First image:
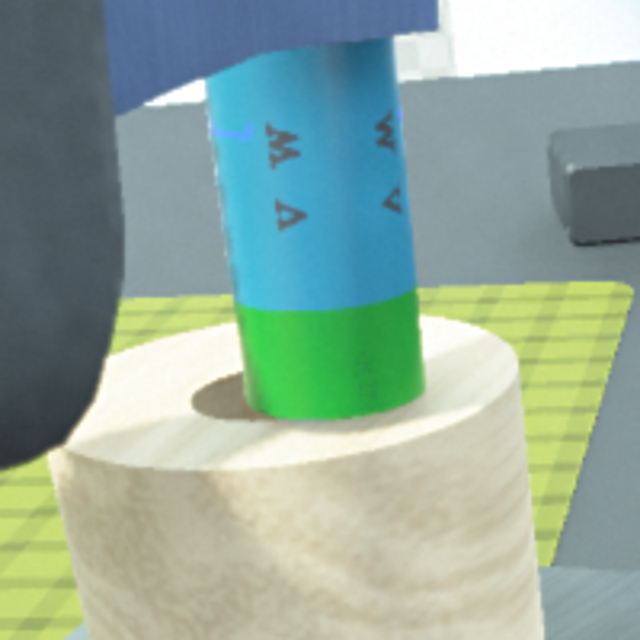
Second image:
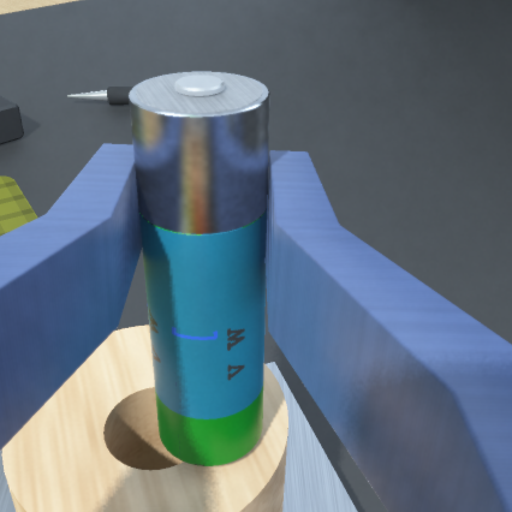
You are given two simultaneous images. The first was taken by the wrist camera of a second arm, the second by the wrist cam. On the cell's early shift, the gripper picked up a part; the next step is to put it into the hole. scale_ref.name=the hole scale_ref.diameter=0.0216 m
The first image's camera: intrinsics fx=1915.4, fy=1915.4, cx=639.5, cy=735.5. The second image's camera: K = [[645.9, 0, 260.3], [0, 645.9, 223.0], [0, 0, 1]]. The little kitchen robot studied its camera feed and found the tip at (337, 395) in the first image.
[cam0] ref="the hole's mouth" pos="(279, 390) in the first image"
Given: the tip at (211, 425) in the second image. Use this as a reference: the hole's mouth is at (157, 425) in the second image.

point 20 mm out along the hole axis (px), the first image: (253, 225)
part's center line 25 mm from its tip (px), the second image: (207, 327)
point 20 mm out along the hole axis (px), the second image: (150, 353)
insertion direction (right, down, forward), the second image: [-0.02, 0.85, 0.53]
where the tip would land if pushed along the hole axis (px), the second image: (211, 430)
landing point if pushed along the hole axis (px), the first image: (339, 407)
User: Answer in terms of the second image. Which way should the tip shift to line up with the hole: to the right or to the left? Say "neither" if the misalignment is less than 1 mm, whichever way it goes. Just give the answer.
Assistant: left
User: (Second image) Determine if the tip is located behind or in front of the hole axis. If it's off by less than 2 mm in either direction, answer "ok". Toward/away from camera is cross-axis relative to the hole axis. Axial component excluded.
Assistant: in front
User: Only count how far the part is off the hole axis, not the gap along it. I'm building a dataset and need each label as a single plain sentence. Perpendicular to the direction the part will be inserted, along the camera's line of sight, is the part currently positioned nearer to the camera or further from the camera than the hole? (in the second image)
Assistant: It is positioned nearer to the camera.
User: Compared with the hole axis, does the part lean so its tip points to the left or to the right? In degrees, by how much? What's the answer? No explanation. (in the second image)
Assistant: 0 degrees
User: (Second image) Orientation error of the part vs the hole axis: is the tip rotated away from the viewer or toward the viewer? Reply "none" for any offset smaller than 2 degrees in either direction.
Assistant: toward
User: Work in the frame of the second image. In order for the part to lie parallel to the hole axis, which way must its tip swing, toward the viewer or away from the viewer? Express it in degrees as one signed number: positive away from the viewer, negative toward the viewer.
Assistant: +3
